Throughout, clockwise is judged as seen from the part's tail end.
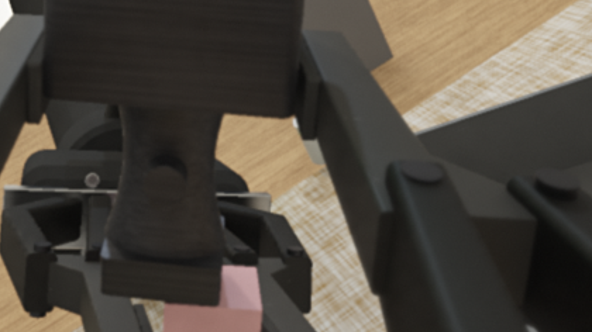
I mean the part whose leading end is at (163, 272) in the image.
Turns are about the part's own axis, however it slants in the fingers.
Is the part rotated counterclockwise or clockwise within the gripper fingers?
clockwise
